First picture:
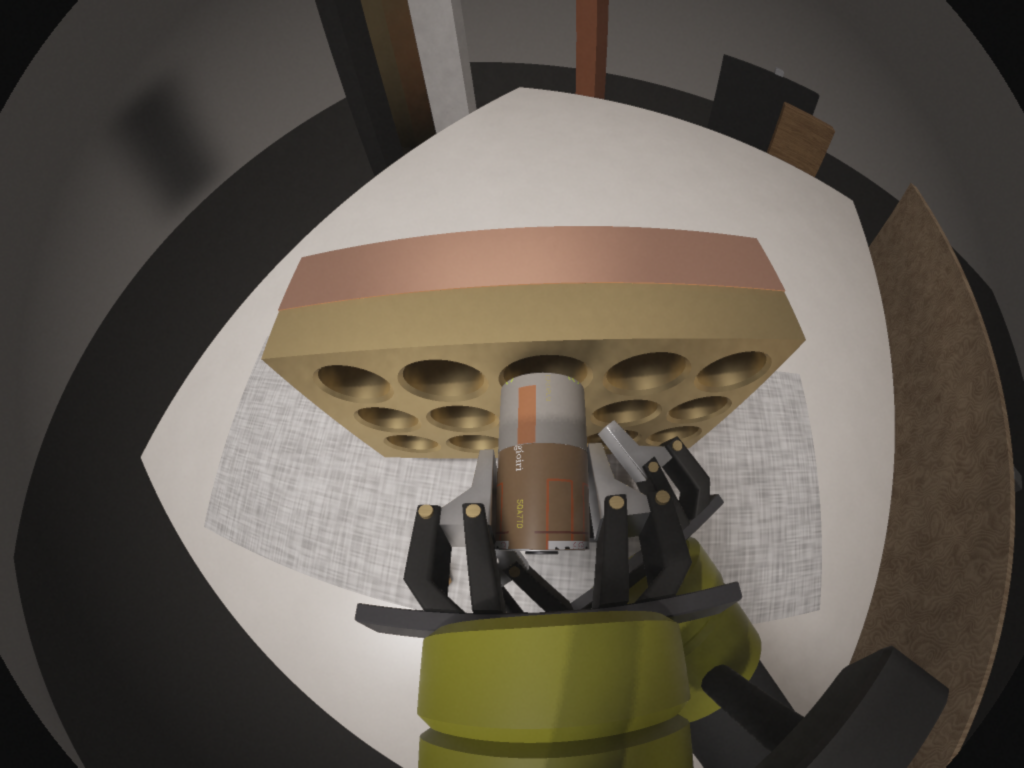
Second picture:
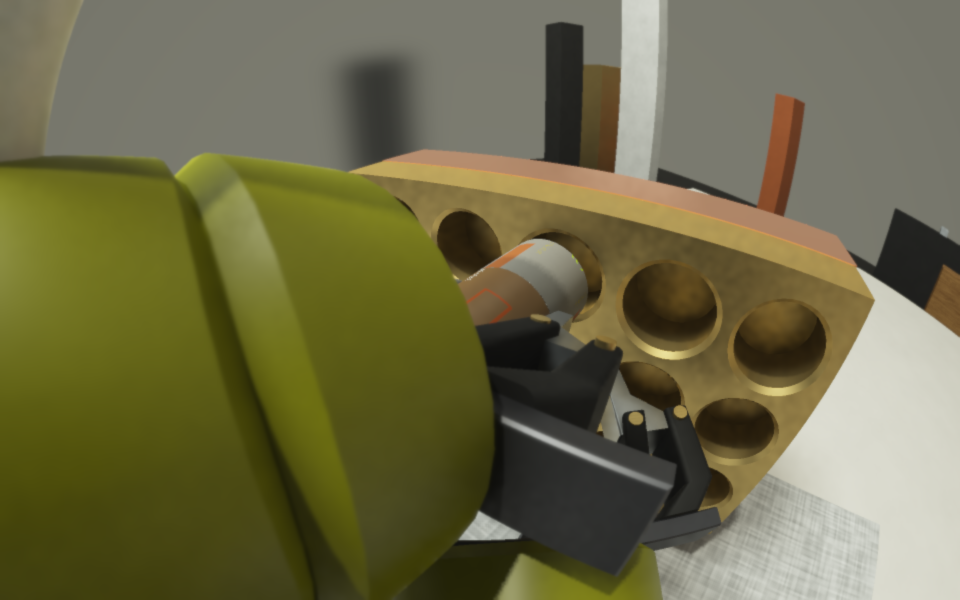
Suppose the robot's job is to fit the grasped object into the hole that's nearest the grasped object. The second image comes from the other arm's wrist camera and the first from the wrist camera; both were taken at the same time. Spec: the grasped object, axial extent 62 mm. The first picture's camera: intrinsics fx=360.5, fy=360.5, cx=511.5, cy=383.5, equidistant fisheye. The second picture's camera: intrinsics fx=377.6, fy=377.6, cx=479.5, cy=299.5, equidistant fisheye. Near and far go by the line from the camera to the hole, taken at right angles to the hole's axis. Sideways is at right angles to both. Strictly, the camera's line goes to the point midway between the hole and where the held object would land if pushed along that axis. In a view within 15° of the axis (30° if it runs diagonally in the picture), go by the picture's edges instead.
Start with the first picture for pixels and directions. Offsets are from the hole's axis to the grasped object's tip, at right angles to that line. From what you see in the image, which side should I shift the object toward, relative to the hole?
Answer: The right

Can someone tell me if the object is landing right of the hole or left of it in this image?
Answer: It's landing left of it.

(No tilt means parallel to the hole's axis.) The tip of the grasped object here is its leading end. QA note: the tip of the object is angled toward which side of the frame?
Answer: Right

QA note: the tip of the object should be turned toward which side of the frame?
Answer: Left
